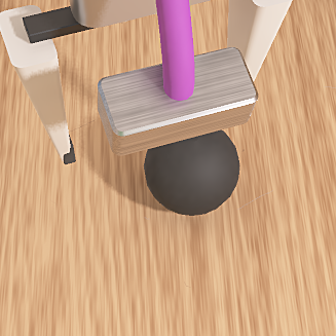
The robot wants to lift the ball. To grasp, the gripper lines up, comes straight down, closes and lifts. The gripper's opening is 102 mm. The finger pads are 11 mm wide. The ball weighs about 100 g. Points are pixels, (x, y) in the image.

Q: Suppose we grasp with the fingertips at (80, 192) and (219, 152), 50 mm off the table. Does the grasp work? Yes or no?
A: No
